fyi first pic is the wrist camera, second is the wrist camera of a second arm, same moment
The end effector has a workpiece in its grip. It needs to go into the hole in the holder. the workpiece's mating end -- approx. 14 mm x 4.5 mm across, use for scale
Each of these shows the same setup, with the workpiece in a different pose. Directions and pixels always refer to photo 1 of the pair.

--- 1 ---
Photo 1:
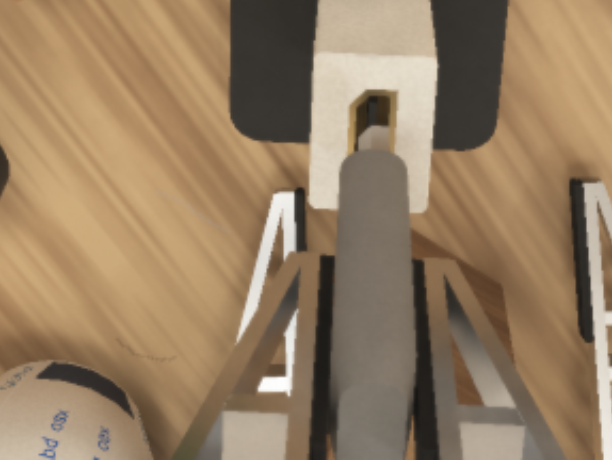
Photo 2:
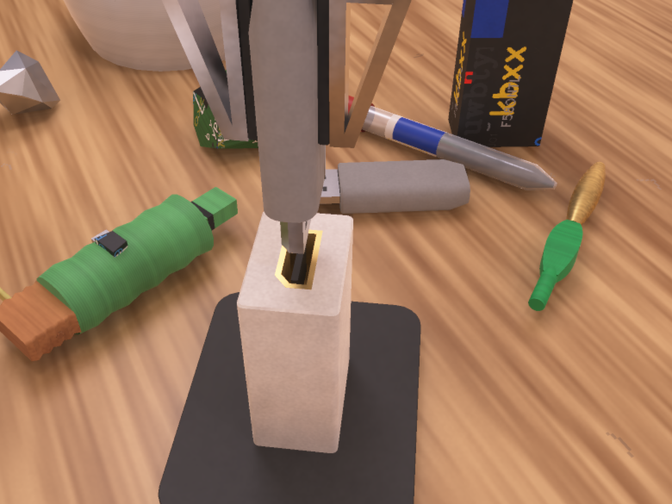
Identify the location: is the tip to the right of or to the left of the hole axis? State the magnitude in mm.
0 mm

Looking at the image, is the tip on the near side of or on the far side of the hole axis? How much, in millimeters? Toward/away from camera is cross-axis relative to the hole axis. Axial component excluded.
0 mm

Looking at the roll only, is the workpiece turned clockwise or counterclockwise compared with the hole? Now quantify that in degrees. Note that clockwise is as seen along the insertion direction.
0°
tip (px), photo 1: (372, 164)
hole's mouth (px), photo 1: (371, 136)
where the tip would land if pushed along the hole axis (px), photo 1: (371, 136)

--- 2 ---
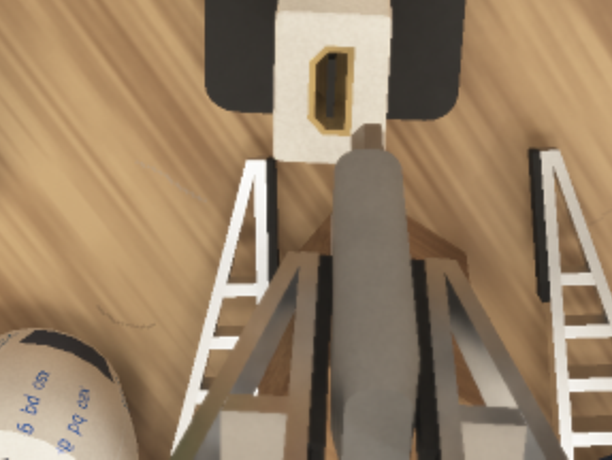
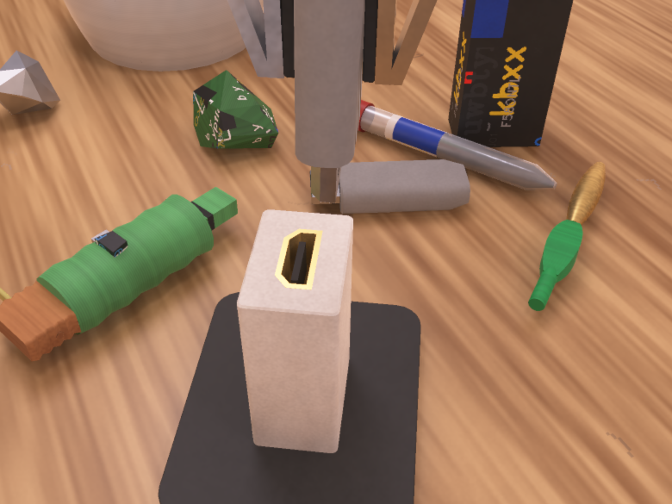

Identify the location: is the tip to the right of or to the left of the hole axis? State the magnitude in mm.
right, 6 mm

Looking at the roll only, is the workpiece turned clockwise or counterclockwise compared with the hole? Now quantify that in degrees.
0°
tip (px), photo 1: (364, 161)
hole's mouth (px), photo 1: (330, 91)
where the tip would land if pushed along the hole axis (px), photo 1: (364, 92)

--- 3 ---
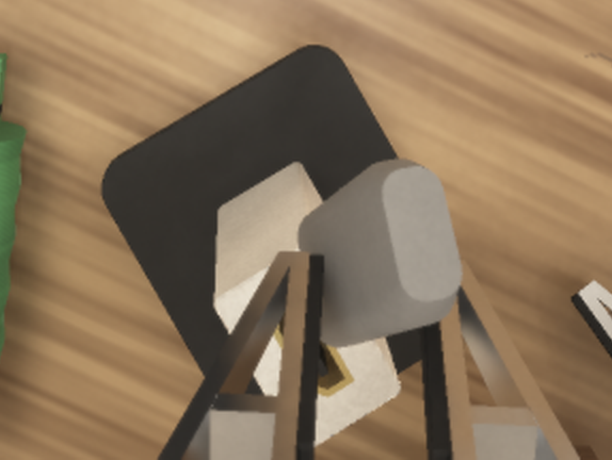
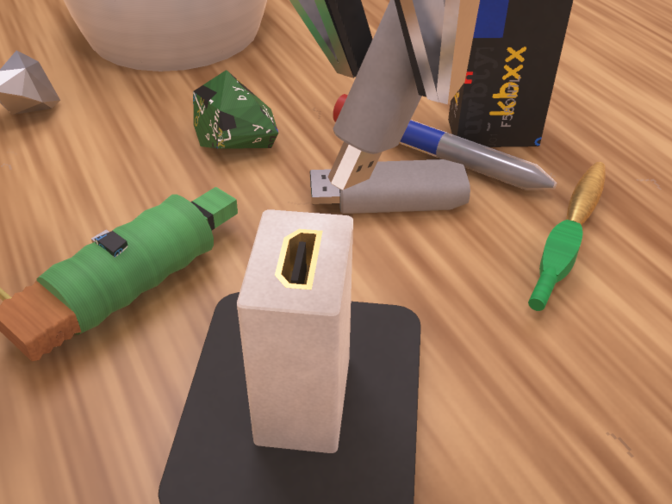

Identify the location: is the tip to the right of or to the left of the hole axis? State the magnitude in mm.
right, 4 mm

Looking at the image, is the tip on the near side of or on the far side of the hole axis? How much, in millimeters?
near side, 14 mm

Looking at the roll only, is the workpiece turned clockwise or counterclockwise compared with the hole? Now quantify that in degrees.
clockwise, 23°
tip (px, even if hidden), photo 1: (321, 283)
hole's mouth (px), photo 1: (308, 347)
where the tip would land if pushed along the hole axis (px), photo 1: (316, 256)

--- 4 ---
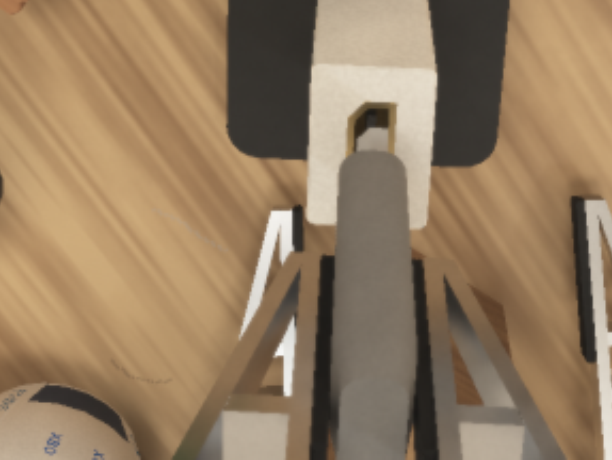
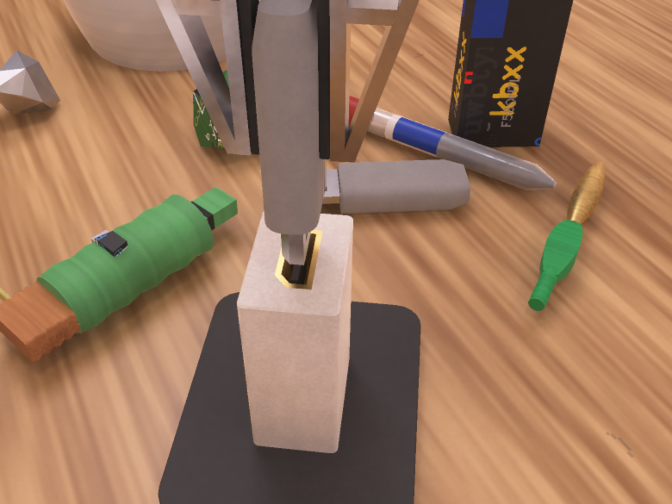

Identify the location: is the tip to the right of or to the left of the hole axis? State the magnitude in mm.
0 mm

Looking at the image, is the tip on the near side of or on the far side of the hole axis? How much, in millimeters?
0 mm

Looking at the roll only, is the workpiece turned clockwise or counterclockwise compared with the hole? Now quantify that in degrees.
0°
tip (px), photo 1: (370, 167)
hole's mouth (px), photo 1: (370, 149)
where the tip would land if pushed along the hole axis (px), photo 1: (370, 149)

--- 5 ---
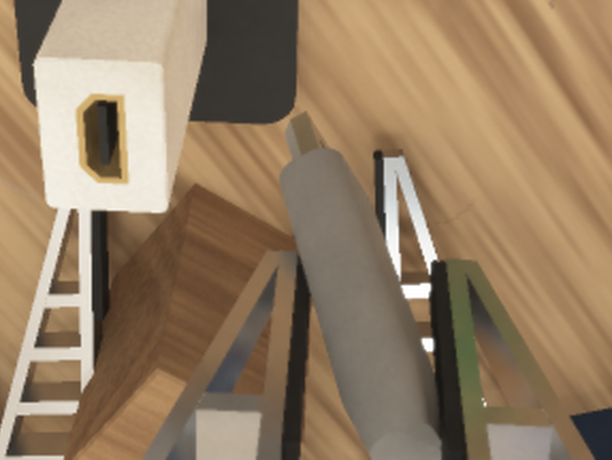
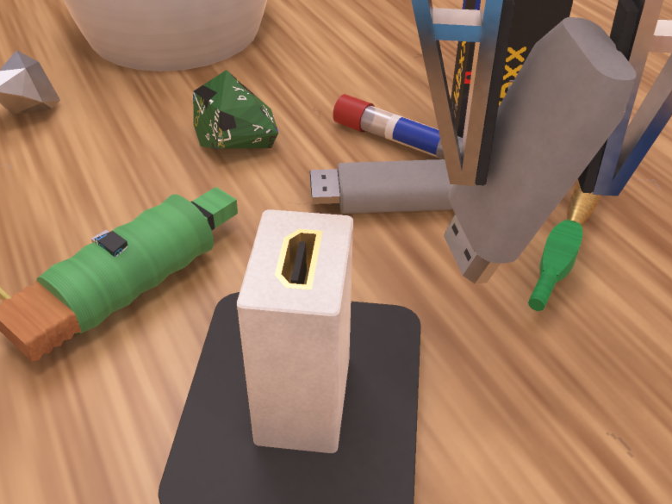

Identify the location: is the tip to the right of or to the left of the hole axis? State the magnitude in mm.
right, 31 mm

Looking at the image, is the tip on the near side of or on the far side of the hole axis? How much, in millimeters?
near side, 8 mm

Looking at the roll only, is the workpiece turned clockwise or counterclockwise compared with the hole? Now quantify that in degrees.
counterclockwise, 25°
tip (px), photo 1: (310, 145)
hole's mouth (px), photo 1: (102, 139)
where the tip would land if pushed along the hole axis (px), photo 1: (311, 136)
